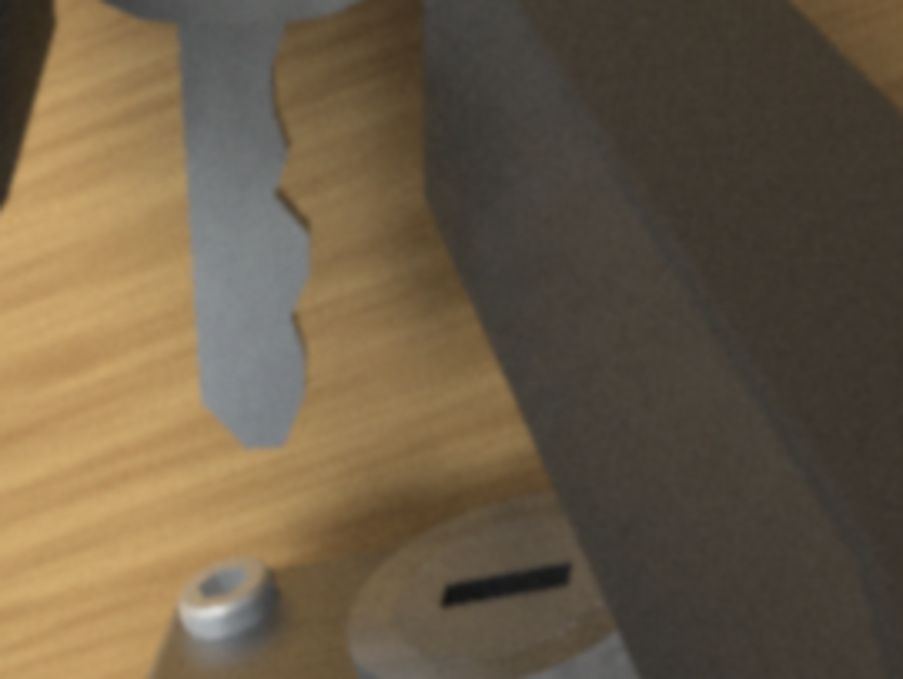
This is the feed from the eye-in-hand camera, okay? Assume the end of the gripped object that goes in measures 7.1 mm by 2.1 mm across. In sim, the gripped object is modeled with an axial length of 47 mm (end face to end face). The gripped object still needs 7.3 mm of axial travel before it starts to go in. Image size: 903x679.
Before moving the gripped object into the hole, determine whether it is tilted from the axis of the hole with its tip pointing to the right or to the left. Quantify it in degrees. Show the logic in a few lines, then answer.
Tip at [266, 440]
20 mm back along its center line: [247, 112]
If it were straight, that would be at [160, 133]
The difference has a component of 89.0 px to the right
At about 17.71 px/mm, that's 89.0 / 17.71 = 5.0 mm
Its rear end leans asin(5.0 / 20) = 14° that way, so its tip points to the left
Answer: 14° left

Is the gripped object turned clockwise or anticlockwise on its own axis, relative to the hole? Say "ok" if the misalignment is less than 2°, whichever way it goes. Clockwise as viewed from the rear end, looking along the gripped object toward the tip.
anticlockwise

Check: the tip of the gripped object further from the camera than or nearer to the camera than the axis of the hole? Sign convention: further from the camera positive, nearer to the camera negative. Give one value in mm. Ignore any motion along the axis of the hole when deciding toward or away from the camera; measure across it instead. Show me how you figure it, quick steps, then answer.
Tip at [266, 440], hole at [506, 585]
Gap along the axis ≈ 7.3 mm
Pushed straight in, it lands at [303, 548]
Its miss has a component of 105.6 px further from the camera
Scale that way ≈ 8.87 px/mm
Offset = 105.6 / 8.87 = 11.9 mm
Answer: 11.9
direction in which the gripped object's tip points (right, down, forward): [0.04, 0.98, 0.17]
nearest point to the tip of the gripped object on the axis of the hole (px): [468, 470]
